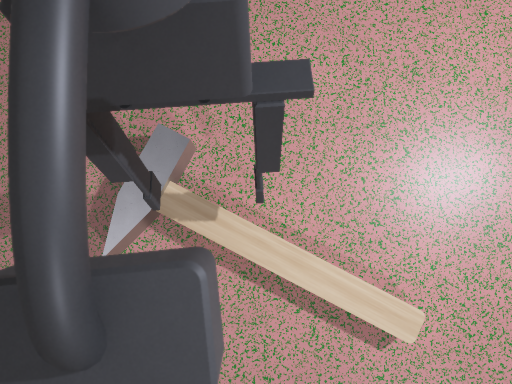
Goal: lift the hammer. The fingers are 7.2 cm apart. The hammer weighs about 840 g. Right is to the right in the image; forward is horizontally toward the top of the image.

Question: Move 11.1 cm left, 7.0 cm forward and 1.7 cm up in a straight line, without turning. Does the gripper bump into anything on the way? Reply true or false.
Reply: false
